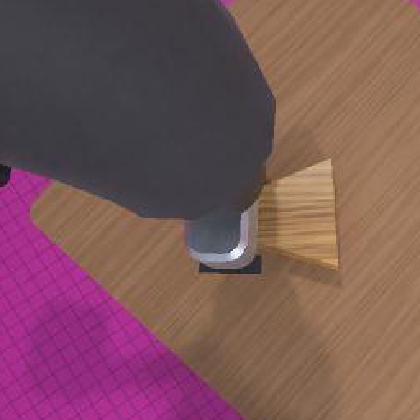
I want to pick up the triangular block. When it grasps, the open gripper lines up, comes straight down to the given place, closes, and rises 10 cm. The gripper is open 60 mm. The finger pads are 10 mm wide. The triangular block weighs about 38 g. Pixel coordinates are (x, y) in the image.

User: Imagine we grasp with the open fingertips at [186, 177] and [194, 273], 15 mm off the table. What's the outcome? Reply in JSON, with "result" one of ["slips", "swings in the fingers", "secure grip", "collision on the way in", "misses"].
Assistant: {"result": "secure grip"}
